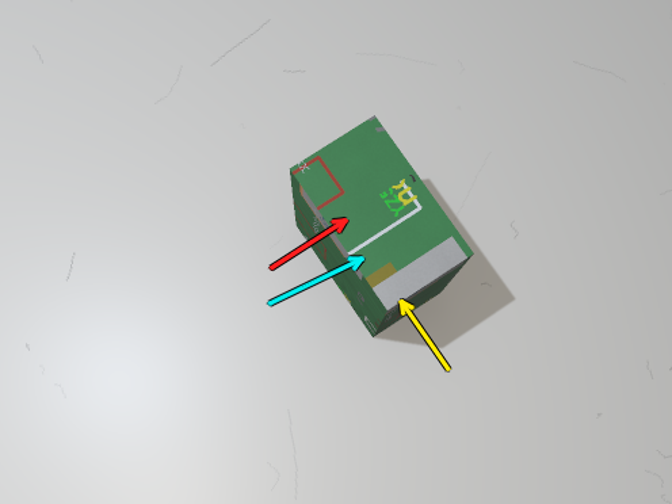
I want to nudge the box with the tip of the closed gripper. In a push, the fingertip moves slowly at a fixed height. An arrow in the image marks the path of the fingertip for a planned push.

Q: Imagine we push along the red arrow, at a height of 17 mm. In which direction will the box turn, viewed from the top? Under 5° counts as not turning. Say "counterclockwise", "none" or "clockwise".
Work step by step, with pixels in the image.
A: The push goes from (271, 267) to (345, 220).
In the image, it goes mostly right.
The center of mass is at (373, 237). Projected to the push's height, it's at (371, 247).
The push's line passes above the center of mass.
Pushing right, above the center of mass, turns it clockwise.
Answer: clockwise
